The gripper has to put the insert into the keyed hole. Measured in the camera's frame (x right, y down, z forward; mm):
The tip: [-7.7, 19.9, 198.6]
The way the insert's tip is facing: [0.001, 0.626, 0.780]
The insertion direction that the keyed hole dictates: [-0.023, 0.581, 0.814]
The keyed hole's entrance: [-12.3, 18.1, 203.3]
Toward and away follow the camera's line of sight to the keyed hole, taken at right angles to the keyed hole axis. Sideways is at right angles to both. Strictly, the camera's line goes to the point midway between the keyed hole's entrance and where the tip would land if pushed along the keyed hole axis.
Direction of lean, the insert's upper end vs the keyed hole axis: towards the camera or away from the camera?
away

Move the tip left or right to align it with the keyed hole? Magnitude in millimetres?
4 mm left

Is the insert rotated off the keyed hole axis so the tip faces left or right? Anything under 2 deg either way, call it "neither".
neither

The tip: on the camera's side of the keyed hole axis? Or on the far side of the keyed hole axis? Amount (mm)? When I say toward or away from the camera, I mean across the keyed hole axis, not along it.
4 mm to the camera's side
